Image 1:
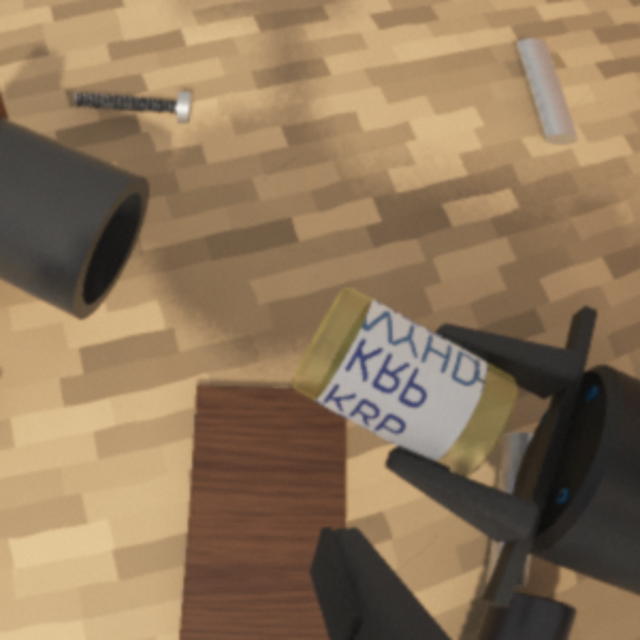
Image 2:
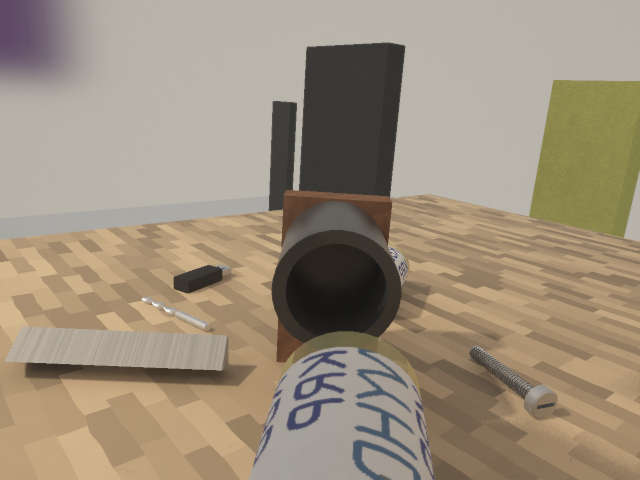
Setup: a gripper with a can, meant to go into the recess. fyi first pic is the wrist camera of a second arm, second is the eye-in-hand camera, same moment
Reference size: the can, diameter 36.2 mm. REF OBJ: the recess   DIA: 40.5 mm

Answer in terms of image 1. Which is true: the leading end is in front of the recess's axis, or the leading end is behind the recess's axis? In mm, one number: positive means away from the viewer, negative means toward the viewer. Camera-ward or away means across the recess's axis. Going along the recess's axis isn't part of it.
-0.6
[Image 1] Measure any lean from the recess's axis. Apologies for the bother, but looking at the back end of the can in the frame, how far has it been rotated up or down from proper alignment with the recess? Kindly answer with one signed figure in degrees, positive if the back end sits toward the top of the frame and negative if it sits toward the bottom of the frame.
-4.9°
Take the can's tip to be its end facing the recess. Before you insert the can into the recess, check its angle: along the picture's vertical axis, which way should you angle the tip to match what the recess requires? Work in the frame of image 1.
Down
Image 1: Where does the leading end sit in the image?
x=317, y=335
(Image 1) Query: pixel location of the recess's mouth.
x=113, y=249
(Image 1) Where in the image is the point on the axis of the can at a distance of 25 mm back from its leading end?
x=385, y=372
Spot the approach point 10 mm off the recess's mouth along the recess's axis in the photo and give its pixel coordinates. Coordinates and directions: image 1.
x=140, y=261
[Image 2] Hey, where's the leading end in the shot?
x=348, y=390
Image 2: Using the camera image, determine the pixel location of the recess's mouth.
x=336, y=292
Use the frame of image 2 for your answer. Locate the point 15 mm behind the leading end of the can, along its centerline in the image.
x=345, y=428
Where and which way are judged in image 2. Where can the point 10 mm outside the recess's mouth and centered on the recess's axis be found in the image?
x=336, y=302
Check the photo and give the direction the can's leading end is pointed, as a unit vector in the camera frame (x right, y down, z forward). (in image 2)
[0.09, -0.30, 0.95]
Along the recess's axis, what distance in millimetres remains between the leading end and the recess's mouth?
71.8 mm
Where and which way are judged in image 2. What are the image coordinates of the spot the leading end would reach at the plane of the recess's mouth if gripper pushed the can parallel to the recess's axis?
x=340, y=290
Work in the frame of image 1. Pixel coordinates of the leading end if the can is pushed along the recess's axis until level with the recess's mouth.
x=115, y=243
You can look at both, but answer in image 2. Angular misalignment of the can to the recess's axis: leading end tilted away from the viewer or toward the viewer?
Toward
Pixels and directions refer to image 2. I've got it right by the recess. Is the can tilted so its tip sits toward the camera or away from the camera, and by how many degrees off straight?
Tip toward the camera, 1.7°
